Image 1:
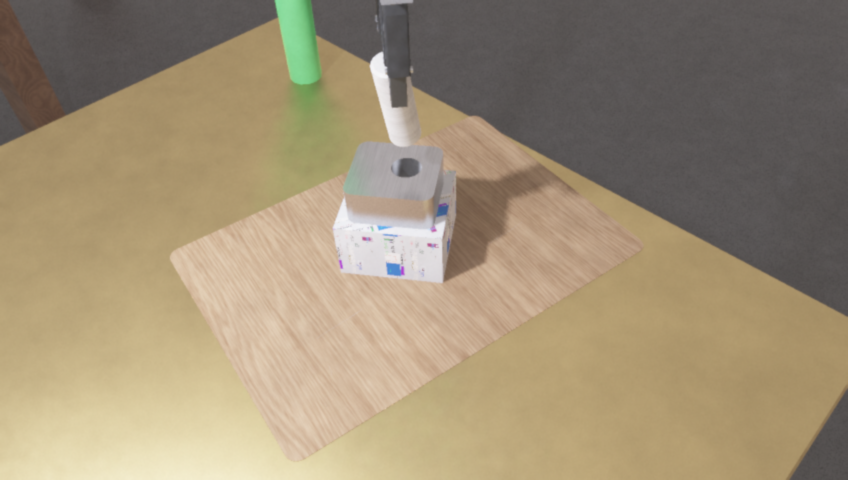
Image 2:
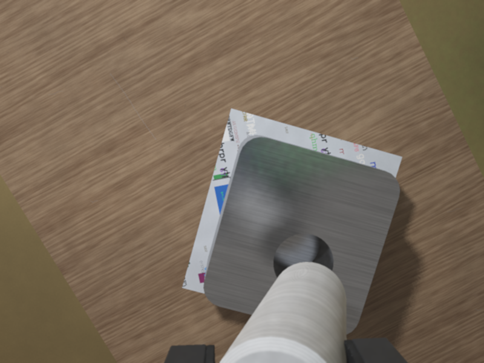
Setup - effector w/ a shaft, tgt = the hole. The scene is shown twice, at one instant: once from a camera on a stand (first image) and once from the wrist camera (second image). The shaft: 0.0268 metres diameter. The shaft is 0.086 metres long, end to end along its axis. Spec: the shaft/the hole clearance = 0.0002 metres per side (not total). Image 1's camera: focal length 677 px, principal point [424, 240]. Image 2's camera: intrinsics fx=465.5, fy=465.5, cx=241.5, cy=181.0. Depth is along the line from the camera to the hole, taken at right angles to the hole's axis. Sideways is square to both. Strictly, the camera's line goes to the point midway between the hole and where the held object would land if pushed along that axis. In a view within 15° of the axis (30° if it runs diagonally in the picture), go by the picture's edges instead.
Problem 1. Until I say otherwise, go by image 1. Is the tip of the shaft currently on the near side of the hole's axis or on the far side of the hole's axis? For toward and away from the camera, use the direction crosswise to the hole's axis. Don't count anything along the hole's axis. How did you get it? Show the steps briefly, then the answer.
Image 1: tip at [405, 135], hole at [406, 167]
Image 2: tip at [309, 297], hole at [303, 263]
Let g be the gap along the axis, d the offset away from image 1's camera, and s the offset to the right in image 1
s ≈ 1.3 mm
In image 1 it looks 26.9 mm out along the axis: 0.77 g + 0.64 d = 26.9
In image 2 it looks -4.1 mm across the axis (right is positive): 0.86 d - 0.5 s = -4.1
Solving: g = 38.3 mm, d = -4.0 mm
Answer: Near side
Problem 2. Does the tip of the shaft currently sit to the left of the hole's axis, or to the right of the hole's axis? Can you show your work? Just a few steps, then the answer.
Tip at [405, 135], hole at [406, 167]
Gap along the axis ≈ 38.3 mm
Pushed straight in, it lands at [408, 170]
Its miss has a component of 1.5 px right
Scale that way ≈ 1.14 px/mm
Offset = 1.5 / 1.14 = 1.3 mm
Answer: Right
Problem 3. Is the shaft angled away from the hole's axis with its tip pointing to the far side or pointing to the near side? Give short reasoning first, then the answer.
If it were straight, the shaft would be seen about 53° from end-on
It's seen about 39° from end-on
Its rear end leans 53 - 39 = 14° to the near side, so its tip points to the far side
Answer: Far side
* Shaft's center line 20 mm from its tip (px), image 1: [402, 120]
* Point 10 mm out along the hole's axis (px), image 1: [405, 158]
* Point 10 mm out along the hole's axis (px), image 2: [307, 270]
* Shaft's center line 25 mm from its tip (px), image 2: [302, 317]
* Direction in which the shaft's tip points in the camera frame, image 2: [0.22, -0.01, 0.98]
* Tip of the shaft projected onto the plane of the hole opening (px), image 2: [294, 265]
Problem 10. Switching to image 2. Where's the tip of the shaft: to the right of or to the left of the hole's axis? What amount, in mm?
4.1 mm left
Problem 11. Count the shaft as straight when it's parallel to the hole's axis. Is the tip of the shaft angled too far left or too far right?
Too far right
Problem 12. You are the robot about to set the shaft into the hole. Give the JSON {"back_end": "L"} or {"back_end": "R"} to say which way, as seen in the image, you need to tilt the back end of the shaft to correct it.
{"back_end": "R"}
